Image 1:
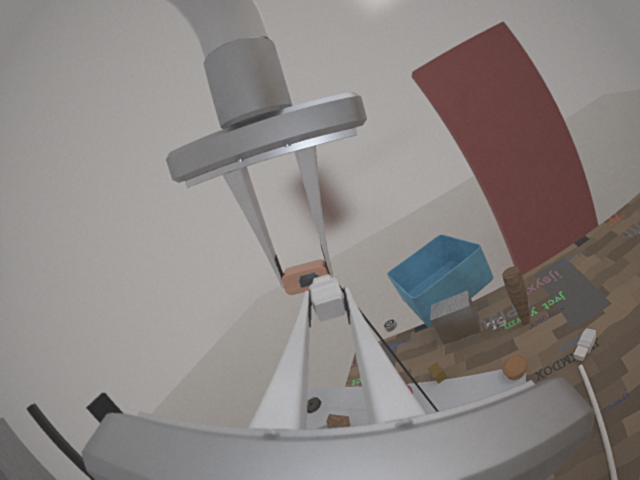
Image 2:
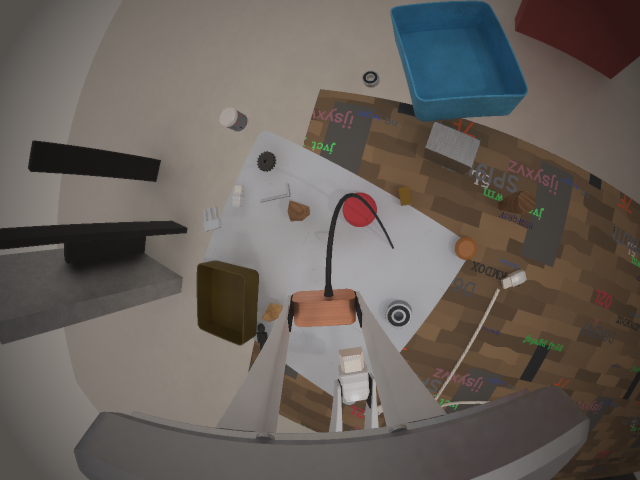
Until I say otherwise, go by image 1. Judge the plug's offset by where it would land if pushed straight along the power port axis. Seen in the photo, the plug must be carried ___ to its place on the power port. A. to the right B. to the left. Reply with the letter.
B

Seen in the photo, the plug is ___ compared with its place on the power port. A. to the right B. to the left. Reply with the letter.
A

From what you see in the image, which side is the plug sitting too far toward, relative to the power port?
The right

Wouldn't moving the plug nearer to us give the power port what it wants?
No

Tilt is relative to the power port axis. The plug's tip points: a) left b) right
a

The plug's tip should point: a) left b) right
b
